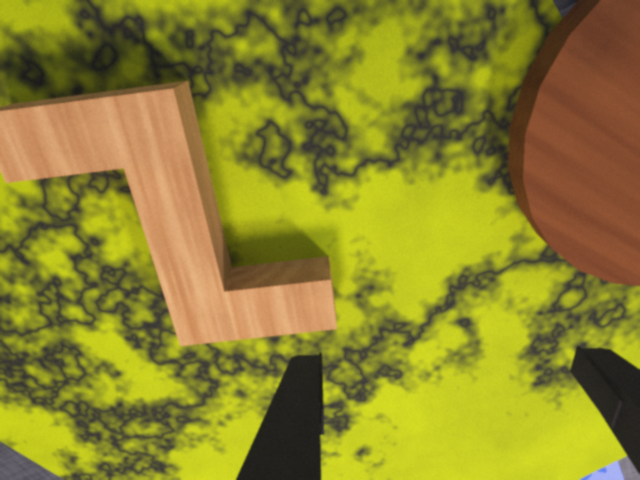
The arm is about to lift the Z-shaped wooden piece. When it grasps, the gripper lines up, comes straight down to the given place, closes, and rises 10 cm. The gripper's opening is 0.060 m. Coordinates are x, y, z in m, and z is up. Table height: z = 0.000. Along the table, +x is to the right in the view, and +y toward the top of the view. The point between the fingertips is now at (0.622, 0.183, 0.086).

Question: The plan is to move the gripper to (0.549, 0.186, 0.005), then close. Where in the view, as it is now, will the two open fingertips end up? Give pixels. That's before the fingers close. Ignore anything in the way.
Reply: (132, 221) and (285, 218)

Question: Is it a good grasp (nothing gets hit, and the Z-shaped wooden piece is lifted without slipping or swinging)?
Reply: Yes.
